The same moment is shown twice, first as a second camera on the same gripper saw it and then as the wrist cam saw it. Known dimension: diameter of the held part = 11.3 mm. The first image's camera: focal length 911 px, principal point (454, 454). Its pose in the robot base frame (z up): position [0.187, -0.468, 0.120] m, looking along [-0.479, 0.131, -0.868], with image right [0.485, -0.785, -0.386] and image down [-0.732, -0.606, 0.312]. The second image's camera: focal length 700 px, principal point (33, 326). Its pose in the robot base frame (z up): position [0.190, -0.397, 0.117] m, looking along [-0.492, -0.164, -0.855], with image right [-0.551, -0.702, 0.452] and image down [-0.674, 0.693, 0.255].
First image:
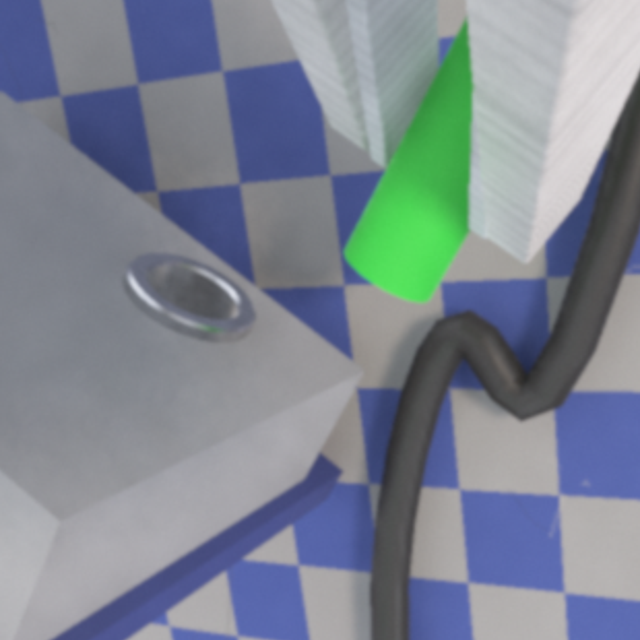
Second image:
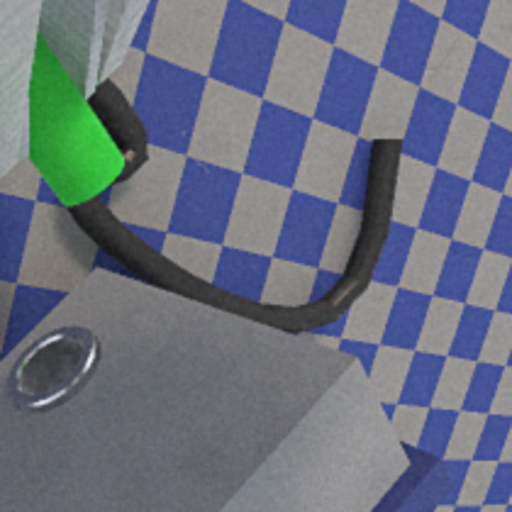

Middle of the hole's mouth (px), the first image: (194, 289)
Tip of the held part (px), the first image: (388, 273)
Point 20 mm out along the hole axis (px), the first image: (252, 153)
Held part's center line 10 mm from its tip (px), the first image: (430, 198)
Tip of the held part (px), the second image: (92, 180)
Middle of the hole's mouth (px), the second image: (48, 363)
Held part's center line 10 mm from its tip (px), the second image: (54, 127)
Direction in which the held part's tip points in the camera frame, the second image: [0.58, 0.68, 0.45]
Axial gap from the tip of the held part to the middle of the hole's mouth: 18.8 mm
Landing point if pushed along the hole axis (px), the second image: (150, 269)
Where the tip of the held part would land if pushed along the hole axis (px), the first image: (320, 397)
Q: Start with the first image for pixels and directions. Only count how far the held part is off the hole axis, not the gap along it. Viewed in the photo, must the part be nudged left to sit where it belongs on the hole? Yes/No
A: Yes
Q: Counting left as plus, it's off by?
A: -20.0 mm
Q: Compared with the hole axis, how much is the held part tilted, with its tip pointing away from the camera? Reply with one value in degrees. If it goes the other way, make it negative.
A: -3
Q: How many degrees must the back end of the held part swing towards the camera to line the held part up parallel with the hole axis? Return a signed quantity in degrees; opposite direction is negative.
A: +3
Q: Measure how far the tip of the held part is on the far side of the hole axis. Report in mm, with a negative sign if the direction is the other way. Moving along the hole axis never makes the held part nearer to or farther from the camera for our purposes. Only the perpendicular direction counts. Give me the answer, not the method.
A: -11.1
